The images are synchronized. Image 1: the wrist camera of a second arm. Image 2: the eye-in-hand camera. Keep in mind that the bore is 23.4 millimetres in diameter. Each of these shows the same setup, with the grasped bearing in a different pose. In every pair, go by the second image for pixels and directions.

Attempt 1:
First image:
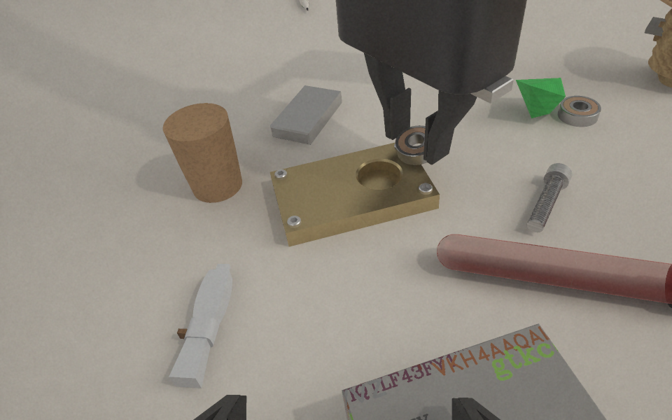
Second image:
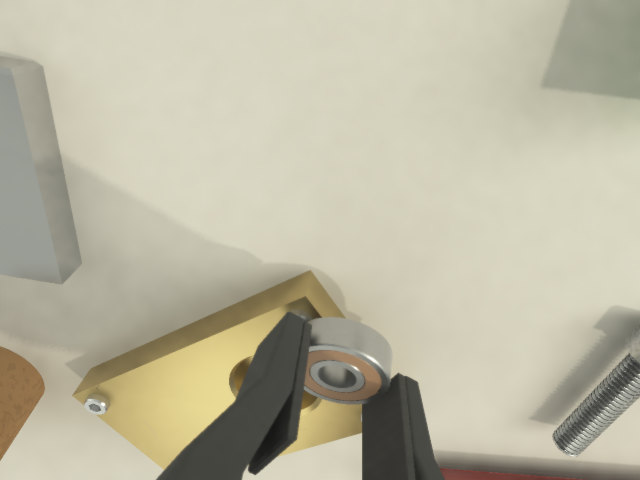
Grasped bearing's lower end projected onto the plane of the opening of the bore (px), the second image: x=343, y=338

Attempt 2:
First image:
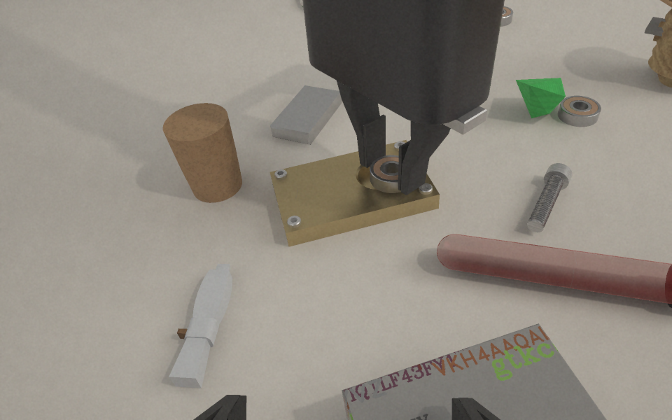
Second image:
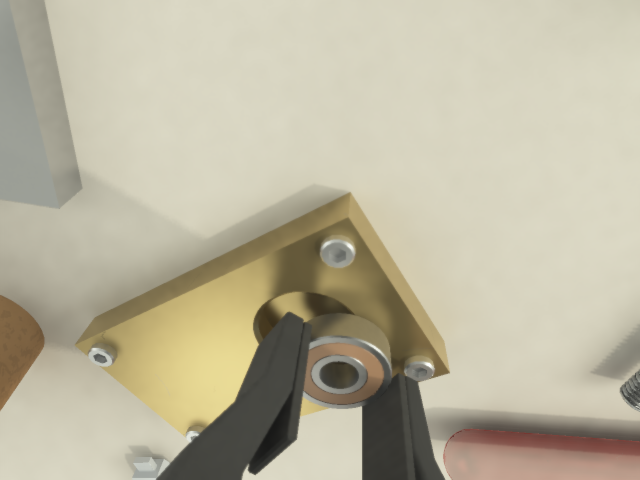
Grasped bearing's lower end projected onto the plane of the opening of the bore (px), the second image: x=340, y=347

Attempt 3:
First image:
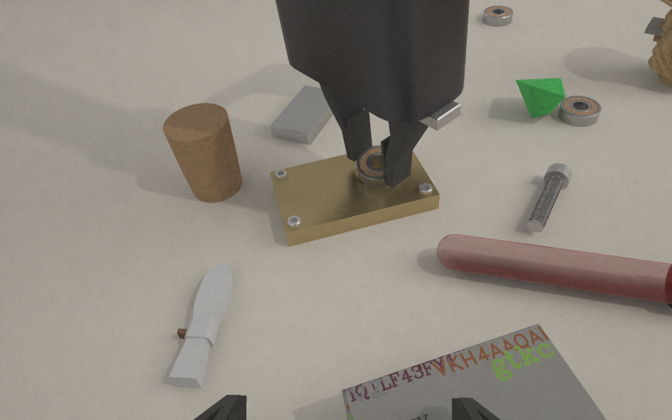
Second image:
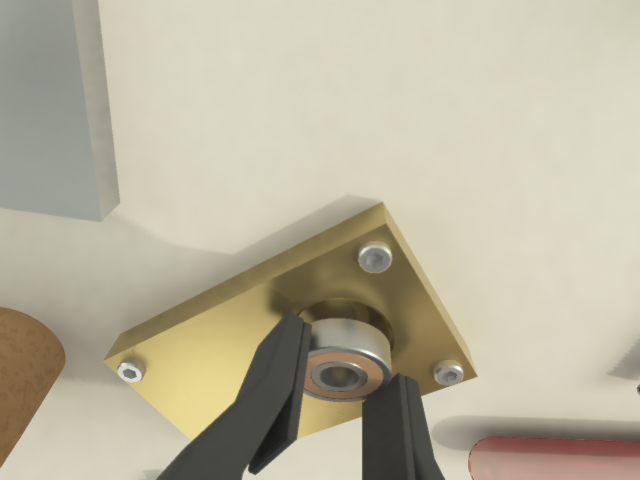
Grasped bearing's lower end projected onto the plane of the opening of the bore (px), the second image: x=339, y=341

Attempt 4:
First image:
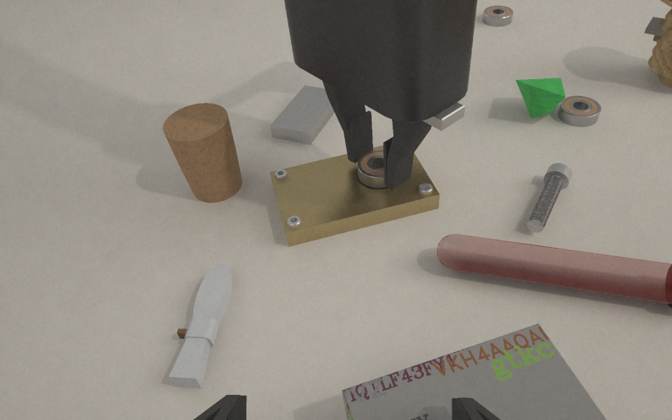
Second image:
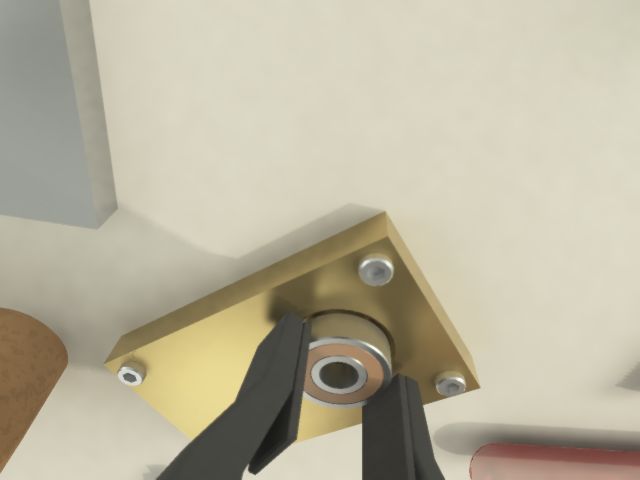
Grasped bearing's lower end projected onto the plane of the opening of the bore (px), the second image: x=340, y=350
